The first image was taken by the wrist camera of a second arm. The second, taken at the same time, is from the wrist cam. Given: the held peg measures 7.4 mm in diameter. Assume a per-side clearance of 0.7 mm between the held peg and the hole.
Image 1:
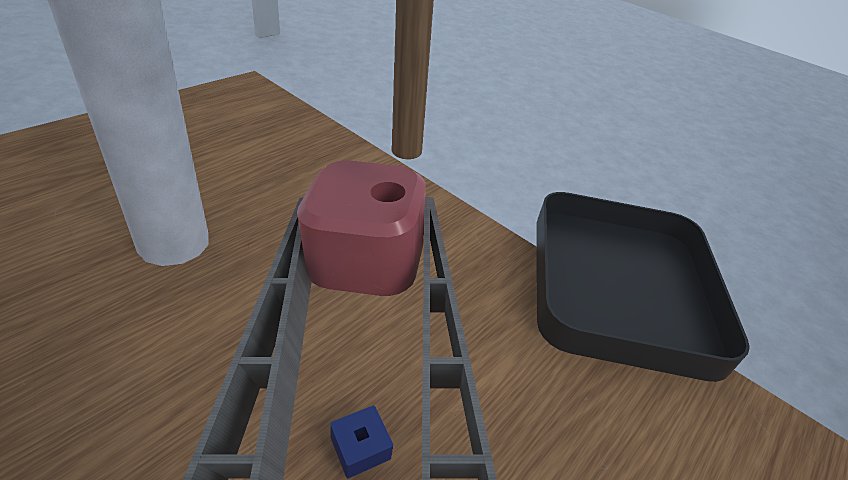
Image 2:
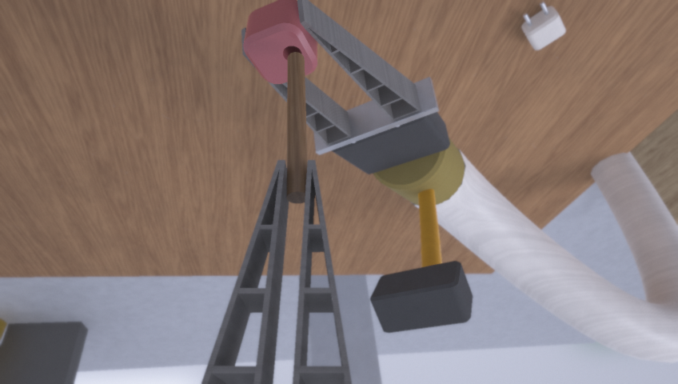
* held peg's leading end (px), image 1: (406, 150)
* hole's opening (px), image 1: (387, 191)
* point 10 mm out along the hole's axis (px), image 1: (387, 157)
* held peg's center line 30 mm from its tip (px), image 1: (413, 22)
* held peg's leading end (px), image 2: (295, 59)
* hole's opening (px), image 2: (292, 54)
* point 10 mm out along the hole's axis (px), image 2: (291, 68)
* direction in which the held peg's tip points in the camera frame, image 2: [-0.07, -0.83, 0.56]
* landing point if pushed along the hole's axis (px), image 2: (296, 44)
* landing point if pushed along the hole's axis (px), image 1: (406, 185)
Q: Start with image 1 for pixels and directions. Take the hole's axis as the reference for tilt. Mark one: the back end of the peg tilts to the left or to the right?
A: right
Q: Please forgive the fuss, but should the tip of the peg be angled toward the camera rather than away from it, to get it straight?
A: Yes
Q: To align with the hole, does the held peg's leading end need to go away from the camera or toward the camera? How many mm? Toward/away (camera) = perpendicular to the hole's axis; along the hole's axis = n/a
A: toward, 2.7 mm
